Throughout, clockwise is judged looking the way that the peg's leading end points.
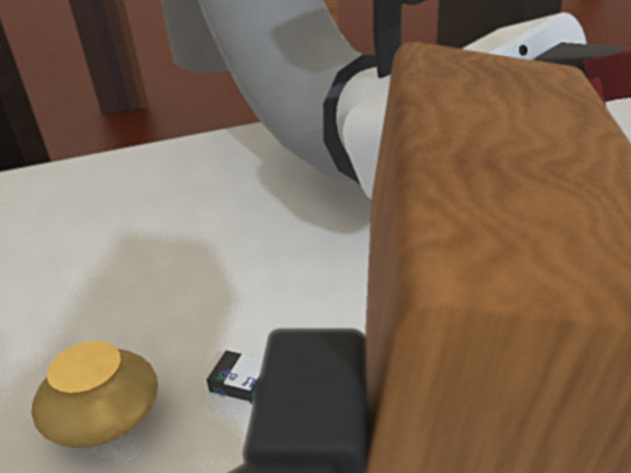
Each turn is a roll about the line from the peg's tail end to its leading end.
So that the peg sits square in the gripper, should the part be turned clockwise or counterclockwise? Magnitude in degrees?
8.7° counterclockwise
